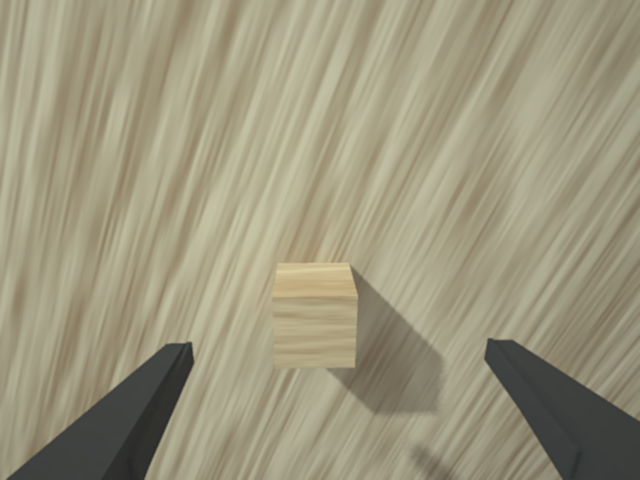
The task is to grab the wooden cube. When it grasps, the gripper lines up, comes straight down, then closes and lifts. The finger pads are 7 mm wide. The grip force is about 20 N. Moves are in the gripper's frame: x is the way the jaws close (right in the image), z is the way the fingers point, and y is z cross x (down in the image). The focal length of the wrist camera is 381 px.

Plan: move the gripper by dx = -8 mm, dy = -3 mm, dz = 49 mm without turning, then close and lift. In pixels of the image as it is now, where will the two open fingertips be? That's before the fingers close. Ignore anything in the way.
(206, 270) and (412, 269)

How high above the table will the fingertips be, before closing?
9 mm

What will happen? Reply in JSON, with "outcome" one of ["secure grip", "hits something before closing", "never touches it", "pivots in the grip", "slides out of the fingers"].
{"outcome": "secure grip"}

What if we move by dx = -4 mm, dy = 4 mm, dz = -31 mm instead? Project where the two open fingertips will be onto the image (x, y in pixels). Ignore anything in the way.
(131, 460) and (527, 451)

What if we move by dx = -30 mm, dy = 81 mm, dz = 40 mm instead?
(168, 452) and (353, 448)

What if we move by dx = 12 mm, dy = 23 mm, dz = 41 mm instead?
(258, 337) and (461, 335)

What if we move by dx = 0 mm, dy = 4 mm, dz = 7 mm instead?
(201, 350) and (473, 346)

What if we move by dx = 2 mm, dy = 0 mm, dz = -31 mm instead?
(159, 446) and (559, 437)

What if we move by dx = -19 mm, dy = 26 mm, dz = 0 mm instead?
(138, 426) and (411, 421)
